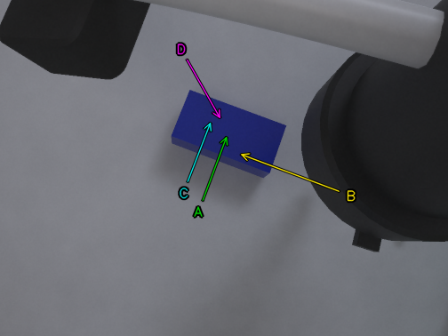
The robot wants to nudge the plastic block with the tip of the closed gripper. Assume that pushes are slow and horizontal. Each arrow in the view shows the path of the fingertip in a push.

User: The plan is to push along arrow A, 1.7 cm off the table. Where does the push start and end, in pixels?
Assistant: From (202, 200) to (226, 137)

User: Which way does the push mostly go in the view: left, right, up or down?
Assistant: up

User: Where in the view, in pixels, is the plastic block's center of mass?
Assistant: (227, 134)

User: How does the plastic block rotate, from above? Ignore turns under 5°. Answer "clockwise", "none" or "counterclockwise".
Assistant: none
